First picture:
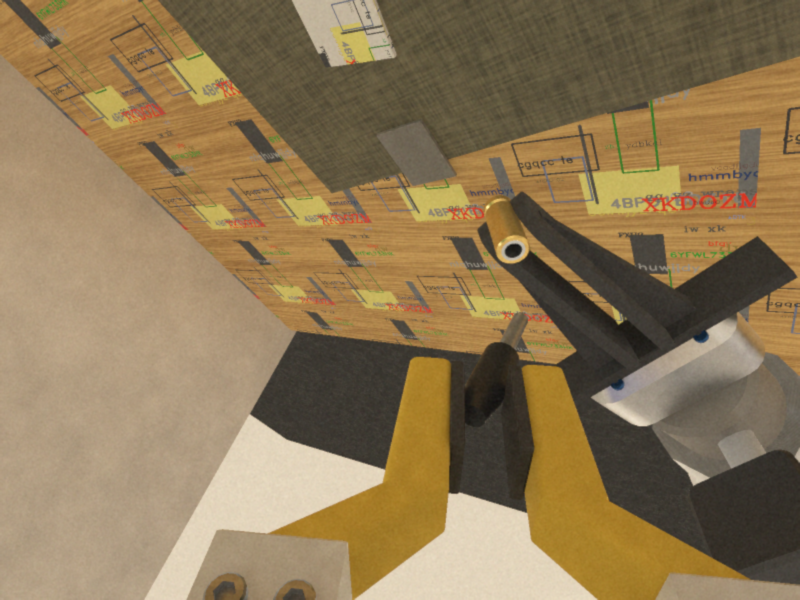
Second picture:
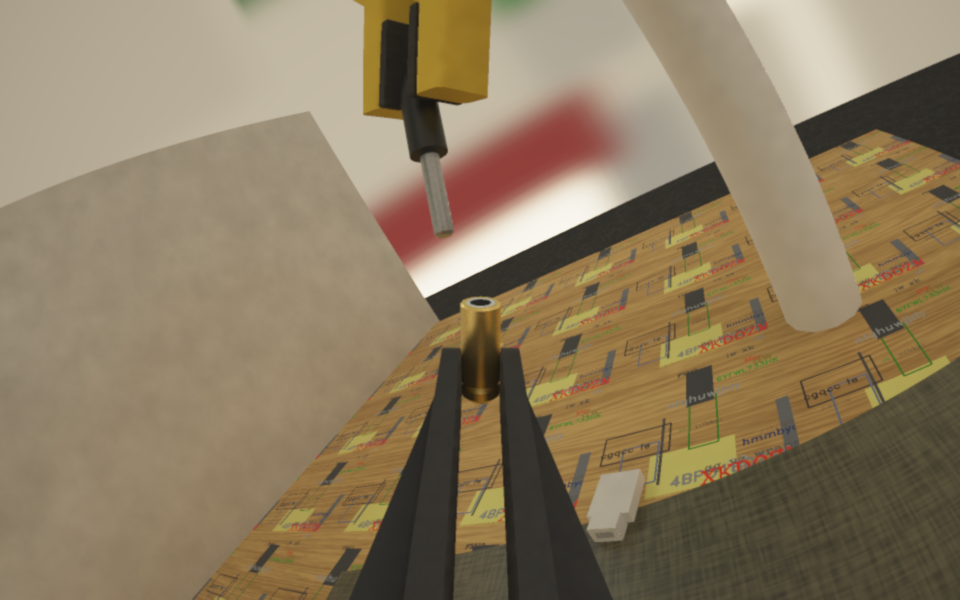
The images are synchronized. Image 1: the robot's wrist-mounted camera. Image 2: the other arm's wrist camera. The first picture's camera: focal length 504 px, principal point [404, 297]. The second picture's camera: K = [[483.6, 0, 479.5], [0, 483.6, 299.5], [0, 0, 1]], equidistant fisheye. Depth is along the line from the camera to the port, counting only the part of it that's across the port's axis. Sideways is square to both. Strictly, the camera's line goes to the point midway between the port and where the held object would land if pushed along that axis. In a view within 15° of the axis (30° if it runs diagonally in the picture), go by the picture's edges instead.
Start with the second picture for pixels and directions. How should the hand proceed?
Tilt the gripped banana plug's rear end 11° right and 26° towards the camera, pivoting on its tip. Move the gripped banana plug 7.2 mm right and 6.3 mm away from the camera. Then slide it straight in.
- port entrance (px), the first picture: [513, 250]
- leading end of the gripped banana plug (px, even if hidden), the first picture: [520, 318]
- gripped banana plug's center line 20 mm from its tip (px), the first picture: [499, 362]
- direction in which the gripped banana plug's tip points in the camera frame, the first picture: [0.42, -0.45, 0.79]
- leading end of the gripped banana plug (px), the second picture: [444, 236]
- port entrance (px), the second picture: [480, 302]
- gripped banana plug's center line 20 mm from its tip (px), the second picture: [427, 145]
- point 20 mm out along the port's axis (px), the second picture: [480, 211]
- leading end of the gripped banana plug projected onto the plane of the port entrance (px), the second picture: [446, 313]
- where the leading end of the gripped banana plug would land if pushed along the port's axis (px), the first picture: [508, 279]
